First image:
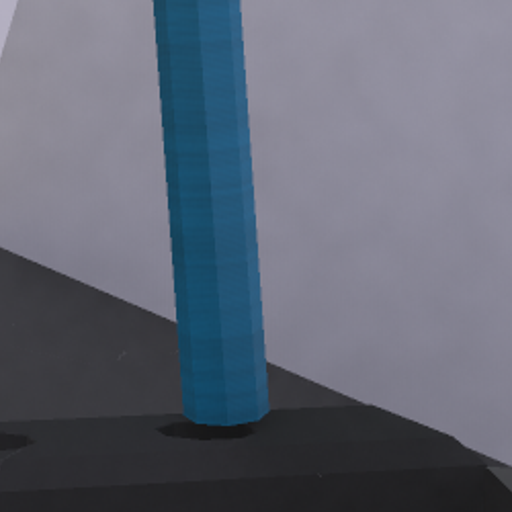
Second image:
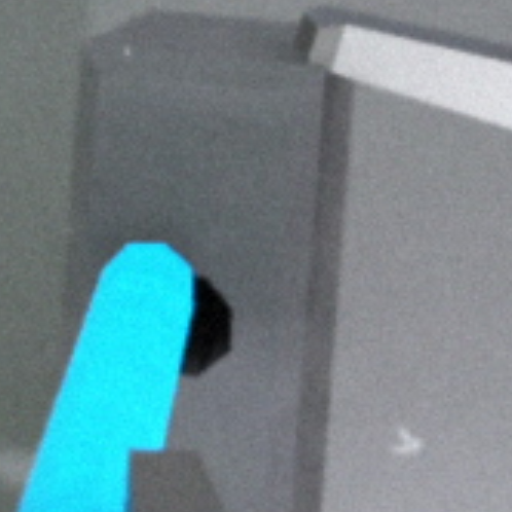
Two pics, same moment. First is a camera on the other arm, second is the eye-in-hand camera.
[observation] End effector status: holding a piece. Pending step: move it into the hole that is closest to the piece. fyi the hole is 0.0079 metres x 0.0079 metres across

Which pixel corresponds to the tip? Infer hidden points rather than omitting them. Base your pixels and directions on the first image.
(226, 413)
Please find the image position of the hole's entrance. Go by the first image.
(205, 430)
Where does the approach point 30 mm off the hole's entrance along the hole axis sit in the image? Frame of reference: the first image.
(203, 77)
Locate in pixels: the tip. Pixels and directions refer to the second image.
(147, 286)
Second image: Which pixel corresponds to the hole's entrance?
(180, 324)
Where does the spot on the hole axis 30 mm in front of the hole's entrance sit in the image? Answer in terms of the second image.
(114, 417)
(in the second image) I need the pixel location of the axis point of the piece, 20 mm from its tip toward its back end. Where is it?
(123, 371)
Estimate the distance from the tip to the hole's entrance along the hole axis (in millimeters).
0.8 mm
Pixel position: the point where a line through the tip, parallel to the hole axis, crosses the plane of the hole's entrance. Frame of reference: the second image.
(149, 284)
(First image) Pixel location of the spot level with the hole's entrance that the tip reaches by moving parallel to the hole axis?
(226, 422)
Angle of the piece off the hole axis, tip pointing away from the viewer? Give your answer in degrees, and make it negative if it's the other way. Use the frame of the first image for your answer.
6
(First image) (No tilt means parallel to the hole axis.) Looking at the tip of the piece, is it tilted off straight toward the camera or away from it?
Away
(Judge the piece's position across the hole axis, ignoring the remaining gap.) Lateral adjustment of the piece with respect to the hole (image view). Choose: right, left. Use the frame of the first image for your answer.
Left
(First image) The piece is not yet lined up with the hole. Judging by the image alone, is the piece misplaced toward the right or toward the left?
Toward the right
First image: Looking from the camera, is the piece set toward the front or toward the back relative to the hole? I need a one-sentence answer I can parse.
It is set toward the back.
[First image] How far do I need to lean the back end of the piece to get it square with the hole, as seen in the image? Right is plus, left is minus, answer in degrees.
4°
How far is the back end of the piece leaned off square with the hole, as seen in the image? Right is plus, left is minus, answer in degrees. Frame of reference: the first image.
-4°
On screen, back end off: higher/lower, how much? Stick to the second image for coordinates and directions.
Lower, 6°
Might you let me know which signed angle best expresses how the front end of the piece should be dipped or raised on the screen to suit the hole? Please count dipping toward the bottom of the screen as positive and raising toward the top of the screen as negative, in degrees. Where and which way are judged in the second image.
+6°
